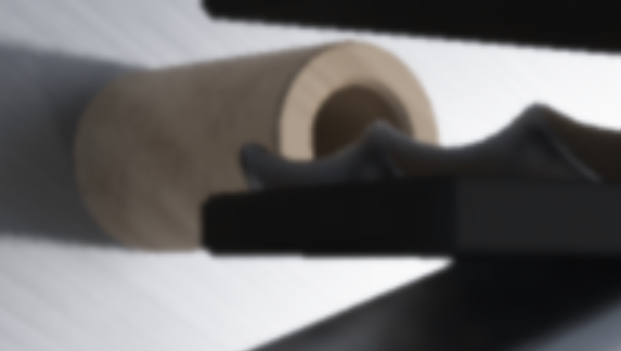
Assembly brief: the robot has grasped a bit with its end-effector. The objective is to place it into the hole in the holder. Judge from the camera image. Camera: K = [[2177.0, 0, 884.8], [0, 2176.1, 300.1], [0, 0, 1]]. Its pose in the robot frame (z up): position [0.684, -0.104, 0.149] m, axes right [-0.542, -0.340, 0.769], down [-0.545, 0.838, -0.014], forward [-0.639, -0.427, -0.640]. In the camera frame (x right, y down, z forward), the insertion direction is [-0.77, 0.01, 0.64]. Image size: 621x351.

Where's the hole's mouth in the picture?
(363, 141)
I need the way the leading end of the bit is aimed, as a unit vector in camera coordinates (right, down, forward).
[-0.67, 0.00, 0.74]
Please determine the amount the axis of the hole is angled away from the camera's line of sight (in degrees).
37
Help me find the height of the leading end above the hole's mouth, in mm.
1
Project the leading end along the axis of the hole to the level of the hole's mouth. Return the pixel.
(262, 187)
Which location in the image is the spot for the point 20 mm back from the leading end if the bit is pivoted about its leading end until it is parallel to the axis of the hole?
(477, 170)
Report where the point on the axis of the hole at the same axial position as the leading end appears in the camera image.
(375, 140)
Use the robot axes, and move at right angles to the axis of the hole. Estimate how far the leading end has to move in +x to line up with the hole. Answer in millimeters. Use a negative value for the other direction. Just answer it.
-5
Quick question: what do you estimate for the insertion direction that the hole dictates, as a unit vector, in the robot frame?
[0.00, 0.00, -1.00]
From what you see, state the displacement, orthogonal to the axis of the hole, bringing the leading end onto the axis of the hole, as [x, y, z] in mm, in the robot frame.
[-4.8, -7.2, 0.0]
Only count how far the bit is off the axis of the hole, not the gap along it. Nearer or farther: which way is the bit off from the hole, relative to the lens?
Nearer
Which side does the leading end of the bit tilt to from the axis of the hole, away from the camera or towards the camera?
away
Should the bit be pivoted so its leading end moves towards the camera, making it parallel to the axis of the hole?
yes
